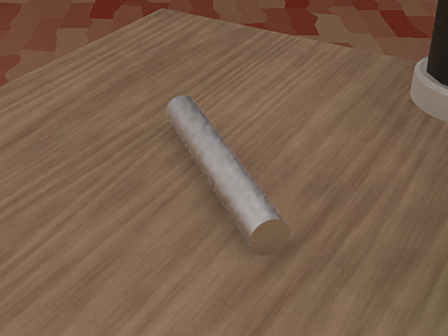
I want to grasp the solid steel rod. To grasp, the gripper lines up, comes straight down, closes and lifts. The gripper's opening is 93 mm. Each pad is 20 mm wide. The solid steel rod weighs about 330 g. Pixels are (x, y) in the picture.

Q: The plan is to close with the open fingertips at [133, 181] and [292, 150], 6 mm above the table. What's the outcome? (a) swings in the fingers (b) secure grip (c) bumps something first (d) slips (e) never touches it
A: b
